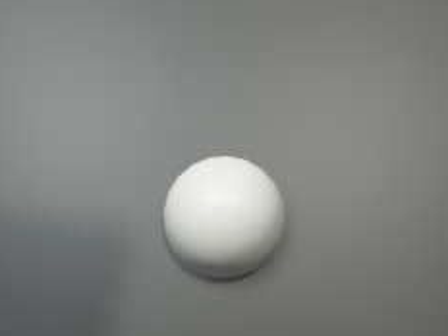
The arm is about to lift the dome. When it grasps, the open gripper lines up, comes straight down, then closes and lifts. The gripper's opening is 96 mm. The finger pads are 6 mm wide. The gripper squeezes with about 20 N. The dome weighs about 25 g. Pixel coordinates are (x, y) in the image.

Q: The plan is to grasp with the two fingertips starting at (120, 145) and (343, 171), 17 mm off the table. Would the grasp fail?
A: Yes.
